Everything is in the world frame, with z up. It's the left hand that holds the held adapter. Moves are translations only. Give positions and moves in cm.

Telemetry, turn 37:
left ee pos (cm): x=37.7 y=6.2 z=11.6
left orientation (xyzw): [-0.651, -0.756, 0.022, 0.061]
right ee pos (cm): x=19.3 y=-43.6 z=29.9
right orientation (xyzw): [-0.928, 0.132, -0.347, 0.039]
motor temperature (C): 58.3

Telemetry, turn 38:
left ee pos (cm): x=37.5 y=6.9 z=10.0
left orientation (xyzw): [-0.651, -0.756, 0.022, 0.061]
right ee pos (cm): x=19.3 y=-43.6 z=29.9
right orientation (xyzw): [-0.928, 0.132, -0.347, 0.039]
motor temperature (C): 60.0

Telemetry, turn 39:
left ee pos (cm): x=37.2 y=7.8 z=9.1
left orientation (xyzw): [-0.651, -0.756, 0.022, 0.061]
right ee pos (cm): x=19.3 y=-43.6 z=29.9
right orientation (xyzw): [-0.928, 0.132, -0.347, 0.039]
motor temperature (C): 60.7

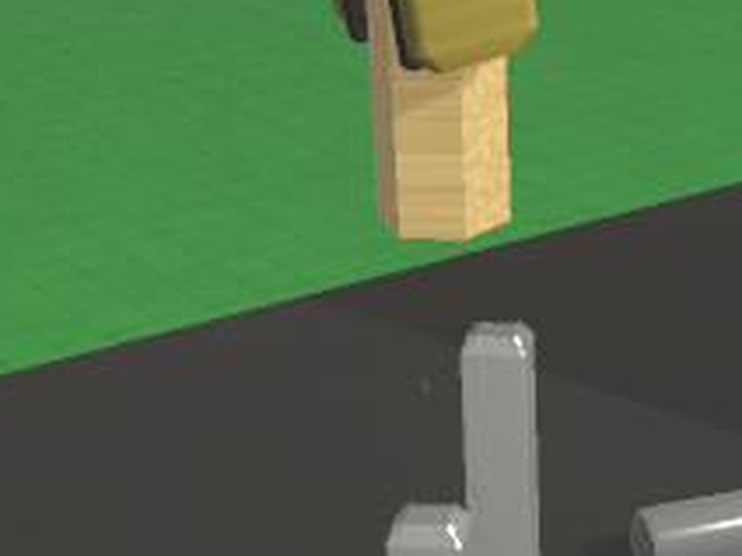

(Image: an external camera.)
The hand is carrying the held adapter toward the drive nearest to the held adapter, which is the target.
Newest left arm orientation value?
[-0.651, -0.756, 0.022, 0.061]
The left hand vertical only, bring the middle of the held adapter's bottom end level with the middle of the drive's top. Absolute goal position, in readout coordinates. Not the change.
x=37.2 y=7.8 z=8.0
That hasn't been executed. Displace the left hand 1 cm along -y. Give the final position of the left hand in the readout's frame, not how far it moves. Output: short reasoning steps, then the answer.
Now at x=37.2 y=7.8 z=9.1
Move by x=0.0 y=-1.0 z=0.0
x: 37.2 + 0.0 = 37.2
y: 7.8 - 1.0 = 6.8
z: 9.1 + 0.0 = 9.1
So: x=37.2 y=6.8 z=9.1
